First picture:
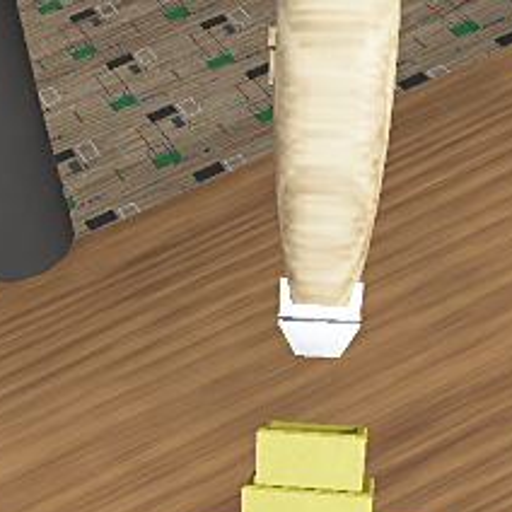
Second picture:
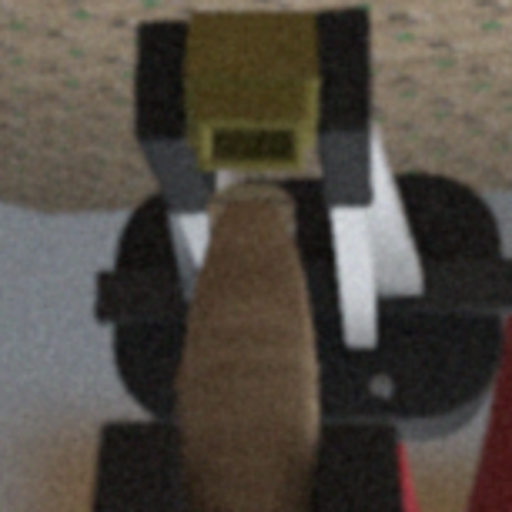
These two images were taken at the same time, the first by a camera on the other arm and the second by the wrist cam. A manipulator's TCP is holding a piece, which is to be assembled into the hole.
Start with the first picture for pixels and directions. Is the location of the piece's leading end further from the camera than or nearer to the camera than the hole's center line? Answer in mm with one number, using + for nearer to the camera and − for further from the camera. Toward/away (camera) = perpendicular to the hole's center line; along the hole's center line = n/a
0.0
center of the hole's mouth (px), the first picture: (313, 427)
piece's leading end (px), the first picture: (318, 355)
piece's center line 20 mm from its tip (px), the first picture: (328, 187)
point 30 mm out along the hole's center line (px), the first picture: (328, 181)
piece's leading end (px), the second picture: (250, 192)
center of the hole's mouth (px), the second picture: (250, 146)
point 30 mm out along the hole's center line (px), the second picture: (249, 305)
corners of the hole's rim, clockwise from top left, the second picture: (208, 131), (293, 131), (292, 162), (209, 161)
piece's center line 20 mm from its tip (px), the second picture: (249, 301)
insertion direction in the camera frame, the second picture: [0.02, -0.77, 0.63]
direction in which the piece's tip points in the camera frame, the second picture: [0.02, -0.77, 0.63]
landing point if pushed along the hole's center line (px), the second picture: (250, 146)
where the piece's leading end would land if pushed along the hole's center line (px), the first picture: (313, 427)
